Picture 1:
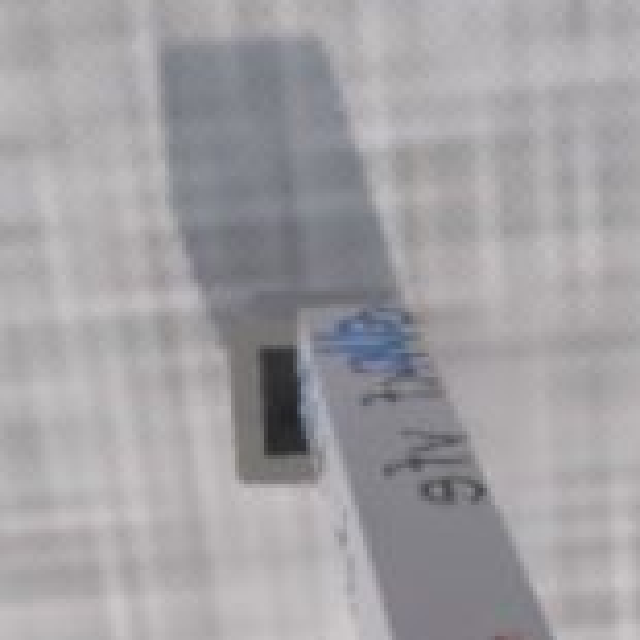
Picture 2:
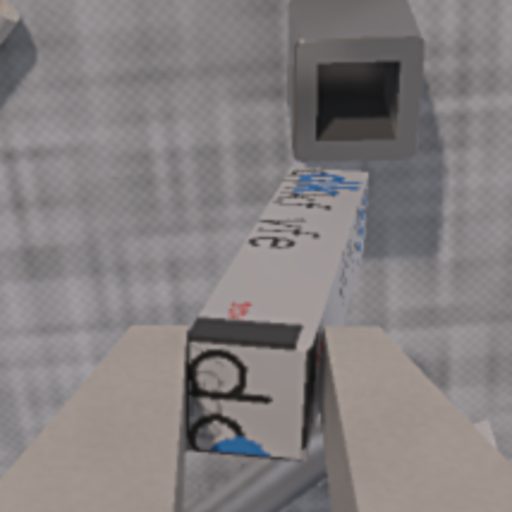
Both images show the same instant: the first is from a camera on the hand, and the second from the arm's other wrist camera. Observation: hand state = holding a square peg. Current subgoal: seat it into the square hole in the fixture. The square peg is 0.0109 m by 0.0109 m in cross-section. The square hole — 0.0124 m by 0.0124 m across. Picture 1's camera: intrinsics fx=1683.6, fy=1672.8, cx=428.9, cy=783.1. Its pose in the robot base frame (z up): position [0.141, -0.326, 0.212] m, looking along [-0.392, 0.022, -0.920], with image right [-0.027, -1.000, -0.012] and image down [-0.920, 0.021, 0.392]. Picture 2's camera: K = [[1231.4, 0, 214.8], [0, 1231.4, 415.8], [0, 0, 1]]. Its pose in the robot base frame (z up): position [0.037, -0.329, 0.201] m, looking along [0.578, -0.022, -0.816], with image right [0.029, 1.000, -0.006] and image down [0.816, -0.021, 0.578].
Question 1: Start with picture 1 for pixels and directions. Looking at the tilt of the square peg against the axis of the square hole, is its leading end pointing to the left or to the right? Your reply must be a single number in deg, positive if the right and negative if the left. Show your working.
Leading end at x=353, y=357
50 mm back along its center line: x=435, y=601
If it were straight, that would be at x=317, y=464
The difference has a component of 115.4 px to the right
At about 13.42 px/mm, that's 115.4 / 13.42 = 8.6 mm
Its back end leans asin(8.6 / 50) = 10° that way, so its leading end points to the left
Final answer: -10
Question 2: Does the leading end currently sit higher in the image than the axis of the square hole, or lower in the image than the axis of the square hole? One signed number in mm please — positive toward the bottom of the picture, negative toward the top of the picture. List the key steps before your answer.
Leading end at x=353, y=357, square hole at x=316, y=401
Gap along the axis ≈ 19.8 mm
Pushed straight in, it lands at x=363, y=329
Its miss has a component of 72.2 px toward the top of the picture
Scale that way ≈ 9.05 px/mm
Offset = 72.2 / 9.05 = 8.0 mm
Final answer: -8.0
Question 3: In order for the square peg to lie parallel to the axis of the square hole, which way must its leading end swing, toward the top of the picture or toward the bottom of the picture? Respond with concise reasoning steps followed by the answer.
Leading end at x=353, y=357
50 mm back along its center line: x=435, y=601
If it were straight, that would be at x=317, y=464
The difference has a component of 142.7 px toward the bottom of the picture
At about 13.05 px/mm, that's 142.7 / 13.05 = 10.9 mm
Its back end leans asin(10.9 / 50) = 13° that way, so its leading end points toward the top of the picture
Final answer: down
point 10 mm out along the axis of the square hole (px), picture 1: x=309, y=418
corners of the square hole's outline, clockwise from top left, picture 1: x=257, y=346, x=369, y=343, x=373, y=454, x=265, y=456
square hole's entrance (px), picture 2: x=357, y=102
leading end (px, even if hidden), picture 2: x=328, y=207
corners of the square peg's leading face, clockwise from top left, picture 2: x=295, y=170, x=365, y=174, x=361, y=244, x=291, y=239
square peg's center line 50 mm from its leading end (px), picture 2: x=283, y=312
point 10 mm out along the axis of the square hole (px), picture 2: x=363, y=127
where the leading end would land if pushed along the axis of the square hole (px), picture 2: x=319, y=151
